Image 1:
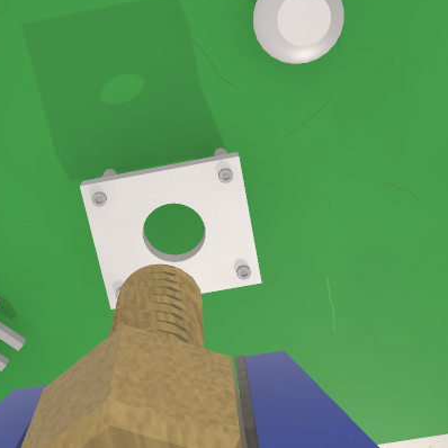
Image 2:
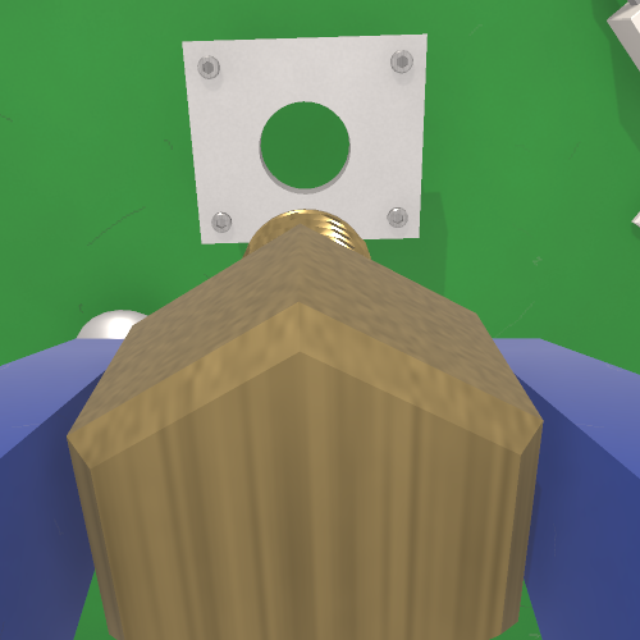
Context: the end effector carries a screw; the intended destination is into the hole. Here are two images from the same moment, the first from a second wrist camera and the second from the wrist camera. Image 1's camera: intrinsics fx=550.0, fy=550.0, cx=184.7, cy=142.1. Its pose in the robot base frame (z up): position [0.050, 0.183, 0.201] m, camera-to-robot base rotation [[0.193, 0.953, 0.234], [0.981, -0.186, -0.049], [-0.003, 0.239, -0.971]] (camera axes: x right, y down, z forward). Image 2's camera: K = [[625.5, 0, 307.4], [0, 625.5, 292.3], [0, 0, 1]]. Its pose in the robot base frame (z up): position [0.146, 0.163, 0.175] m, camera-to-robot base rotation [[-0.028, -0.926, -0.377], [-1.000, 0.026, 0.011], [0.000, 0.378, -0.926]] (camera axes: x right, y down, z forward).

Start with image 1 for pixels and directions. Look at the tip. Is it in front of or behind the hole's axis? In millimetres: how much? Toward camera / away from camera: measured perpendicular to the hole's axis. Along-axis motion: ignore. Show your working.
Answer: Tip at [160, 300], hole at [174, 233]
Gap along the axis ≈ 58.9 mm
Pushed straight in, it lands at [168, 210]
Its miss has a component of 22.5 px toward the viewer
Scale that way ≈ 2.77 px/mm
Offset = 22.5 / 2.77 = 8.1 mm
Answer: 8.1 mm in front
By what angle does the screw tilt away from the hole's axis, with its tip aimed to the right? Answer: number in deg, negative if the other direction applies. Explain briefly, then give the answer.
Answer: Tip at [160, 300]
30 mm back along its center line: [151, 387]
If it were straight, that would be at [152, 387]
The difference has a component of 0.9 px to the left
At about 5.56 px/mm, that's 0.9 / 5.56 = 0.2 mm
Its back end leans asin(0.2 / 30) = 0° that way
Answer: 0
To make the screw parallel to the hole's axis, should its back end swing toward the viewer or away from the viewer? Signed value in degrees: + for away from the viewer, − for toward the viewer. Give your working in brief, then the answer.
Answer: If it were straight, the screw would be seen about 30° from end-on
It's seen about 30° from end-on
Its back end leans 30 - 30 = 0°
Answer: 0
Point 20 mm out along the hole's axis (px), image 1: [172, 259]
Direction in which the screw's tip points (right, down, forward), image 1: [0.01, -0.24, 0.97]
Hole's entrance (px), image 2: [304, 149]
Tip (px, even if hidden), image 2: [306, 269]
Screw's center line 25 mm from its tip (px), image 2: [307, 344]
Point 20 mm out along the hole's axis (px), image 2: [304, 165]
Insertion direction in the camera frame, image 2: [0.00, -0.38, 0.93]
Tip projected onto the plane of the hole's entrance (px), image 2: [306, 185]
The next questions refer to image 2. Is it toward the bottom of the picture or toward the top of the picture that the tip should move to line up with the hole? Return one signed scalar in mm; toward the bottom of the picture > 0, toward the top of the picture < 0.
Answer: -8.5
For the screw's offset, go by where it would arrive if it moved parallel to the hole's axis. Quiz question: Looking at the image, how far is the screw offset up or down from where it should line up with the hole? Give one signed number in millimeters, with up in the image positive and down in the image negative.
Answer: -8.5 mm
